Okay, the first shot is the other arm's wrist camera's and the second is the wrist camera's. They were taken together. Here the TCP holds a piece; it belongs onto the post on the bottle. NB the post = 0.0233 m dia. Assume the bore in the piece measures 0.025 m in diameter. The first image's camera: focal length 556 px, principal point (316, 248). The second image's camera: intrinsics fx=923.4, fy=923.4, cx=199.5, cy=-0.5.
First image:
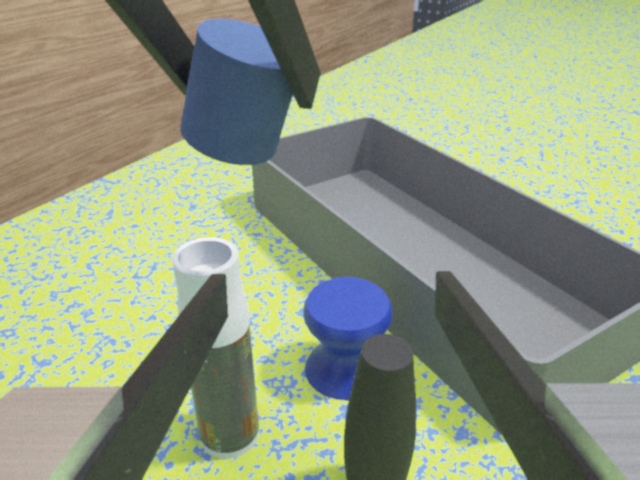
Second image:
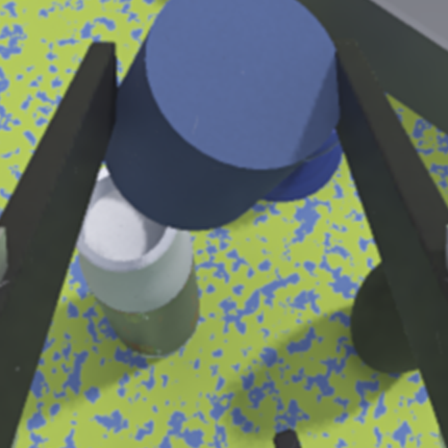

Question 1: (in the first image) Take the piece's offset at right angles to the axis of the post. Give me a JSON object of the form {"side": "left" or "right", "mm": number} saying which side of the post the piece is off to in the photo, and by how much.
{"side": "right", "mm": 12.0}
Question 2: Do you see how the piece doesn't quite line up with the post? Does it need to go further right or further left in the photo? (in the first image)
It needs to go further left.
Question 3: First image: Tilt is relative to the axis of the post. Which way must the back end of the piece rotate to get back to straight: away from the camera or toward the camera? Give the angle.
Away from the camera, 9°
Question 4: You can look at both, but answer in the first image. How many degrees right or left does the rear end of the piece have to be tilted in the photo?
16° left.
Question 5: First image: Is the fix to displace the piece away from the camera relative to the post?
Yes
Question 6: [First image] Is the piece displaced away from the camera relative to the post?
No
